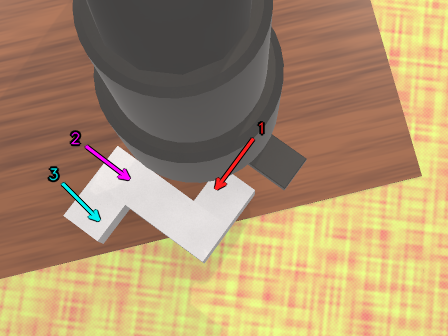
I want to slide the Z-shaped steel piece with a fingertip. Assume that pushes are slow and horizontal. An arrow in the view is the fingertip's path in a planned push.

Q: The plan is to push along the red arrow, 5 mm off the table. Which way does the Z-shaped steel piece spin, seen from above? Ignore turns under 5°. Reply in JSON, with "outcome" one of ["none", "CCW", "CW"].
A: {"outcome": "CW"}
